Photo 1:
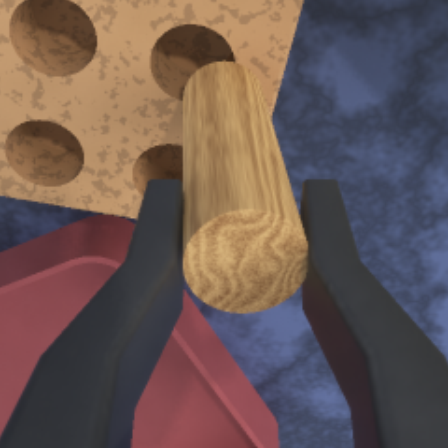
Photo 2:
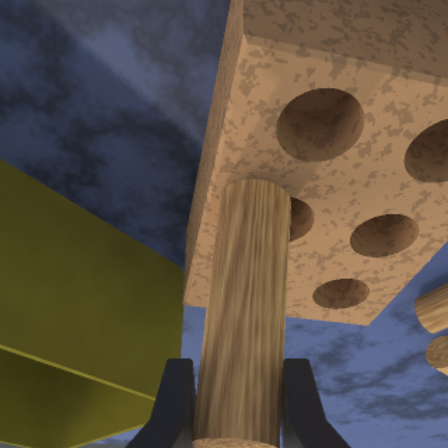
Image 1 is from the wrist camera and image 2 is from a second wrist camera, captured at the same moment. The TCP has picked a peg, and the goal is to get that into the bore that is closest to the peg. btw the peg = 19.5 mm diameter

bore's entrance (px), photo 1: [192, 64]
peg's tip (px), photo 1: [223, 99]
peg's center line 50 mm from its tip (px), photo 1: [238, 208]
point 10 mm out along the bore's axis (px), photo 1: [189, 83]
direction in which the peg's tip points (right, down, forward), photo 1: [-0.08, -0.45, 0.89]
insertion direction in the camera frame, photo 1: [0.00, -0.52, 0.85]
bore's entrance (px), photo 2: [279, 221]
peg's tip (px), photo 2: [255, 203]
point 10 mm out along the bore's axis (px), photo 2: [280, 249]
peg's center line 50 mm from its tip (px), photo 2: [240, 378]
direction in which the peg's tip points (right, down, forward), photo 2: [0.08, -0.92, 0.39]
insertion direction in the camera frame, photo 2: [0.00, -0.88, 0.47]
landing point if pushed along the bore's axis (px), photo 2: [255, 200]
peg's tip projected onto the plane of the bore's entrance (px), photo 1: [223, 97]
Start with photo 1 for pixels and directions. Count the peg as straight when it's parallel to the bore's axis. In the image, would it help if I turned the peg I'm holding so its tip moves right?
Yes
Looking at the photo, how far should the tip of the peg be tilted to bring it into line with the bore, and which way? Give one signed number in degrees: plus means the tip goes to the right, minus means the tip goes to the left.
4°
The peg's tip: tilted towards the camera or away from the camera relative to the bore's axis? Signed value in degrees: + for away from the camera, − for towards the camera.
5
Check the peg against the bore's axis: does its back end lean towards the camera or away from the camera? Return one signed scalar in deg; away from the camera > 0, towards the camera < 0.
-5
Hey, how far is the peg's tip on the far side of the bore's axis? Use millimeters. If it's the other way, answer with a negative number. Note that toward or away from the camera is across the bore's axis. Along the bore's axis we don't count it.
7.6
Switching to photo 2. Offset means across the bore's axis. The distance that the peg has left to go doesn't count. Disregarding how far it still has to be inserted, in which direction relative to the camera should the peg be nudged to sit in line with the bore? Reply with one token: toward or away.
away
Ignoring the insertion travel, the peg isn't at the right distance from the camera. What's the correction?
Move it farther from the camera.
